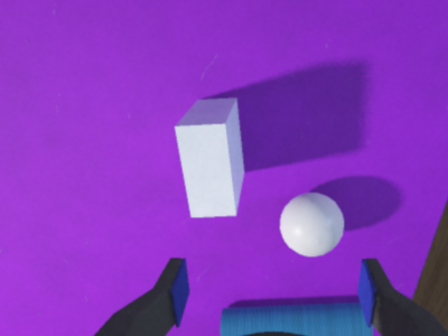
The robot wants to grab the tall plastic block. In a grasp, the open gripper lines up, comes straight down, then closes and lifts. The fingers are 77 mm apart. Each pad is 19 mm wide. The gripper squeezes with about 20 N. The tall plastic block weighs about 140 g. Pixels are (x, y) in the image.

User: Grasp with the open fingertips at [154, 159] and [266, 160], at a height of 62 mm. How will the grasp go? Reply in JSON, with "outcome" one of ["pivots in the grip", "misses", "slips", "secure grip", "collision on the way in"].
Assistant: {"outcome": "secure grip"}
